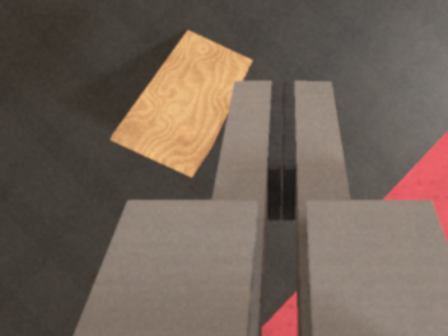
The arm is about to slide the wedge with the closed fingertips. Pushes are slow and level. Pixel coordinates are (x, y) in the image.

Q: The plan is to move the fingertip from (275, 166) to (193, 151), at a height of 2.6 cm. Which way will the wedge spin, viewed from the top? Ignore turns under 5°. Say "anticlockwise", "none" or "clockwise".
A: clockwise
